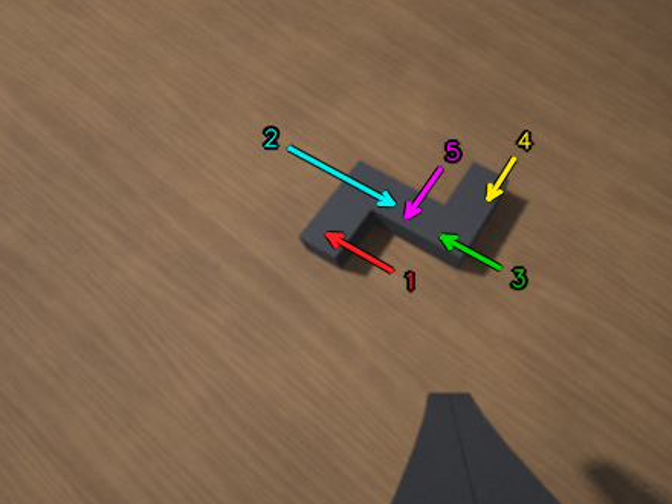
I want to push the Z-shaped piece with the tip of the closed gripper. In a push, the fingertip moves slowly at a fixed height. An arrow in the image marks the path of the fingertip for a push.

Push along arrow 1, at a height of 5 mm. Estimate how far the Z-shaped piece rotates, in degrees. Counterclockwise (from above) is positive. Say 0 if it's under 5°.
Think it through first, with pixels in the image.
The push goes from [391, 270] to [328, 234].
In the image, it goes mostly left.
The center of mass is at [408, 214].
The push's line passes below the center of mass.
Pushing left, below the center of mass, turns it clockwise.
Answer: -17
